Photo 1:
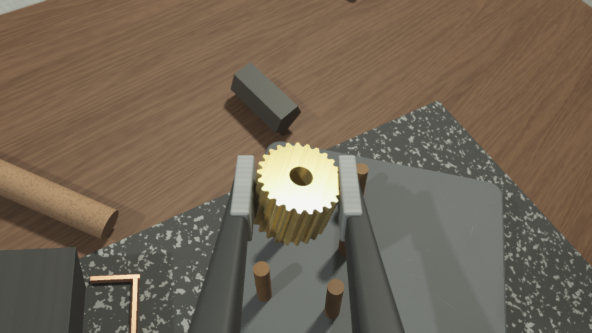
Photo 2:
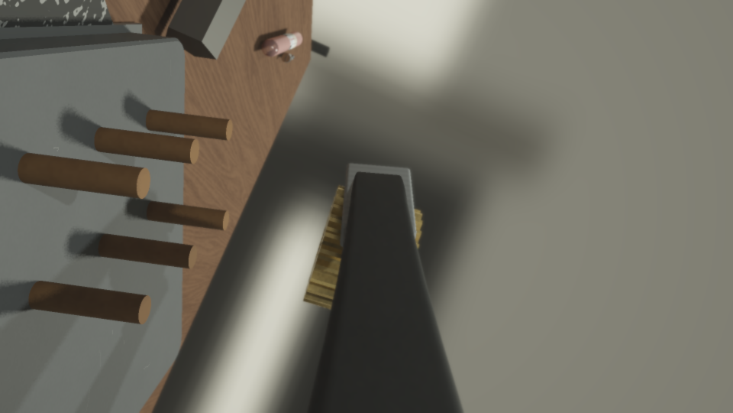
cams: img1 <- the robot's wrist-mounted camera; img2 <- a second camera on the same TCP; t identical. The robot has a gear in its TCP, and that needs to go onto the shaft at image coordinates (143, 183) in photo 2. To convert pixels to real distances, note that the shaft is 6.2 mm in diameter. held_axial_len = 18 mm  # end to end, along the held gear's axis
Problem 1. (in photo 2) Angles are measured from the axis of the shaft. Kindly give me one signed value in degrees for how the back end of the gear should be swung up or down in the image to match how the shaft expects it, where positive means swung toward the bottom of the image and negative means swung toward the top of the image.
-10°
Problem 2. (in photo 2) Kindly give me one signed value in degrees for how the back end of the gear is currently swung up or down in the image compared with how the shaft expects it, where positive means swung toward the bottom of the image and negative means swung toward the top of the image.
+10°
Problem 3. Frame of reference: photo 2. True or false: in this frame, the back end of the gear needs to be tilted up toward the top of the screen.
True
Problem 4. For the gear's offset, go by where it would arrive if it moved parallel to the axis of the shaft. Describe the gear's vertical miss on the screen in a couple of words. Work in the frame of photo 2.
Too far down
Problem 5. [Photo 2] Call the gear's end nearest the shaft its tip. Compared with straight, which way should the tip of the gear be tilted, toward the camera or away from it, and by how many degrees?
Away from the camera, 7°
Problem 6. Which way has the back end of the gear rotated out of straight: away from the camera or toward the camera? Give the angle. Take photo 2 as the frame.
Away from the camera, 7°
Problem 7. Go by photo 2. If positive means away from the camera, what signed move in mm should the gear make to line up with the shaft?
-8 mm
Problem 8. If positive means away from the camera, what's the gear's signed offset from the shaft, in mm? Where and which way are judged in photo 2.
+8 mm
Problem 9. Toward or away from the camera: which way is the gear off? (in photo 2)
Away from the camera
